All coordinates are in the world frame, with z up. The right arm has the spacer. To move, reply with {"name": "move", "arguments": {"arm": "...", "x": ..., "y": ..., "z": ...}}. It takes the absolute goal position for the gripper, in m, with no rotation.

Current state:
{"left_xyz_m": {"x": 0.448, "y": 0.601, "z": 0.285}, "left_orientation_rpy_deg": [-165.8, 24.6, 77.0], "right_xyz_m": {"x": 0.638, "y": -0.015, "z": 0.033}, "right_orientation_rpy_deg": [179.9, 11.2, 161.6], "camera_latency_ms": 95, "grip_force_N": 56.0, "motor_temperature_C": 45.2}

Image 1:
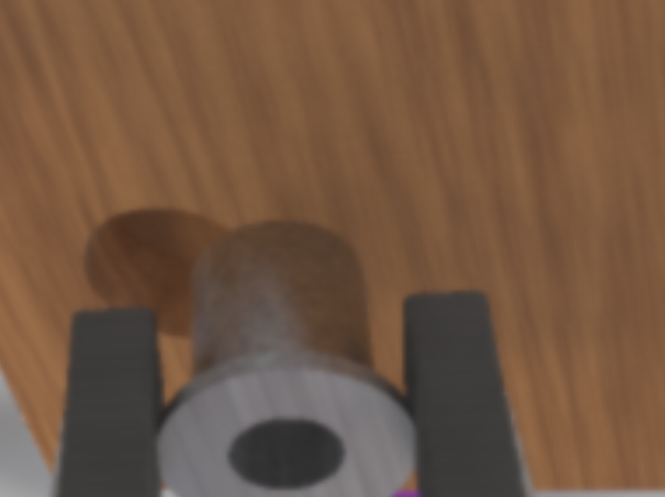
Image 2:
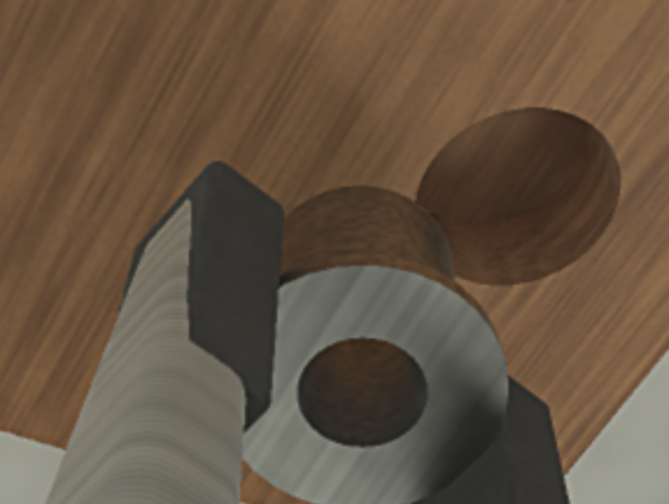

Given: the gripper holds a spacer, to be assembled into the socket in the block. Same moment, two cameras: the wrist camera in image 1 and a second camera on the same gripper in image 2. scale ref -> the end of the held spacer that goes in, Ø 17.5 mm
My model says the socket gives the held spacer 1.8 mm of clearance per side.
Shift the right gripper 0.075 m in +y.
{"name": "move", "arguments": {"arm": "right", "x": 0.638, "y": 0.060, "z": 0.033}}
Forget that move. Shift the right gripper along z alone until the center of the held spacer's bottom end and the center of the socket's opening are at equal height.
{"name": "move", "arguments": {"arm": "right", "x": 0.638, "y": -0.015, "z": 0.023}}
